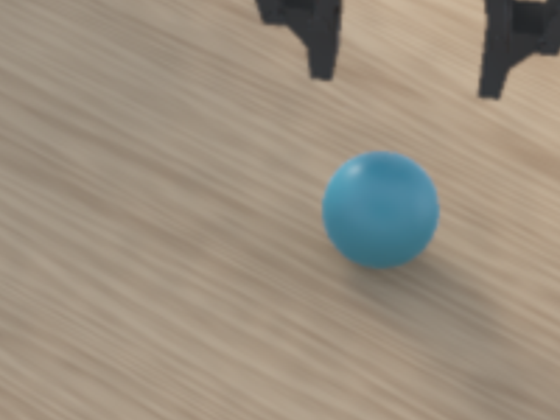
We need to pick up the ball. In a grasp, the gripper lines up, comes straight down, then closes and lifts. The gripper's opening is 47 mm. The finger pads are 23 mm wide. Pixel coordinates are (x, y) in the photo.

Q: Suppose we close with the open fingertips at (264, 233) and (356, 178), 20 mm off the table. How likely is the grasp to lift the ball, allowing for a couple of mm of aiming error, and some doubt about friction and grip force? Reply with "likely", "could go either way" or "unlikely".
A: unlikely
